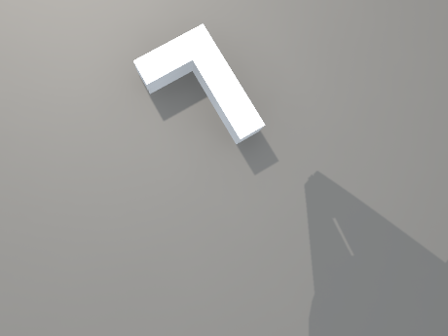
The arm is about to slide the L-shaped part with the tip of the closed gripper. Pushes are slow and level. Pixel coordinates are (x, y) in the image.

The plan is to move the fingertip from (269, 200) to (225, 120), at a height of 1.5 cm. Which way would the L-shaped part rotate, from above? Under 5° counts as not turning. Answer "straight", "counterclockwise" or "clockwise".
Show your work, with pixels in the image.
In the image, it goes mostly up.
The center of mass is at (202, 79).
The push's line passes through the center of mass.
Pushing up, through the center of mass, slides it with almost no turn.
Answer: straight
